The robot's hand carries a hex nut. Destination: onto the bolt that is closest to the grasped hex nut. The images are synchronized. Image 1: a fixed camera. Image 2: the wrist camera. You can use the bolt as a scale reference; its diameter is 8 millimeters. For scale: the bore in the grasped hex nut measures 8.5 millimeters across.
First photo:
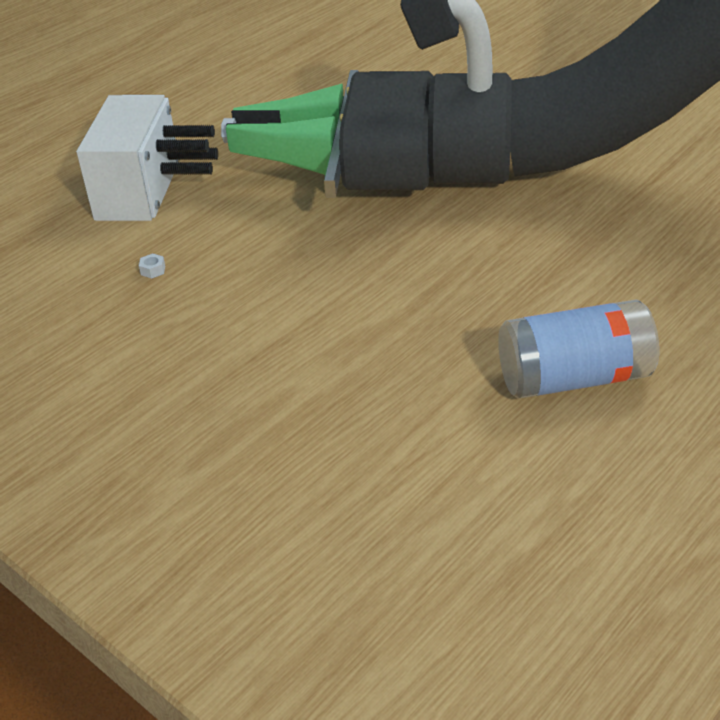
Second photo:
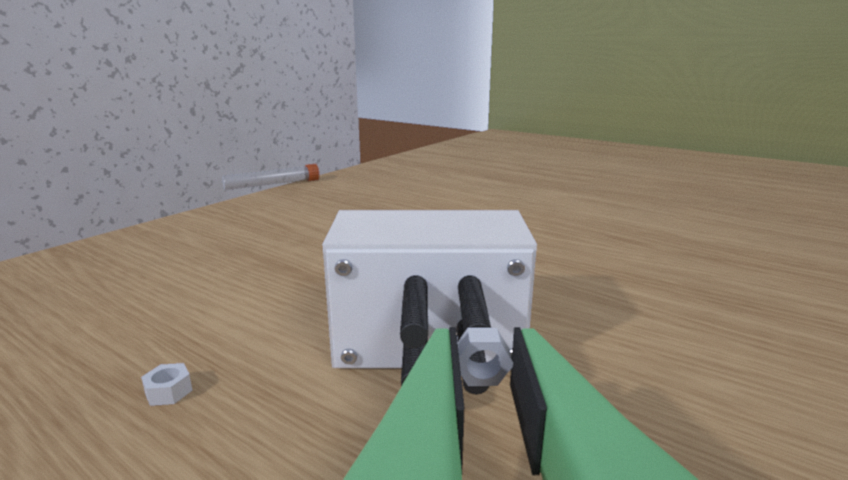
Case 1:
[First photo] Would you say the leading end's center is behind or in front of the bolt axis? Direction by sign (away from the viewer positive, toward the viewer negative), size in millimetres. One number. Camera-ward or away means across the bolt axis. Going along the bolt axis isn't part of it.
-0.1
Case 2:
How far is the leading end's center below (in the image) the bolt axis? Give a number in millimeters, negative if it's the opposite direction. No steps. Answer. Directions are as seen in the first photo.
-0.2
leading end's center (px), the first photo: (223, 130)
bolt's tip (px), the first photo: (213, 131)
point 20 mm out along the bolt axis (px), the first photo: (245, 131)
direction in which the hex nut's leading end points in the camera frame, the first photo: [-0.99, -0.02, 0.12]
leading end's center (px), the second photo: (481, 349)
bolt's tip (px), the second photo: (478, 336)
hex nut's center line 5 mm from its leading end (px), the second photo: (483, 360)
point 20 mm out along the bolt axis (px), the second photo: (487, 381)
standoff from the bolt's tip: 6.5 mm
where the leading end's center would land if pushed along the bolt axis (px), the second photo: (478, 335)
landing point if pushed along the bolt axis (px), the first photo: (213, 130)
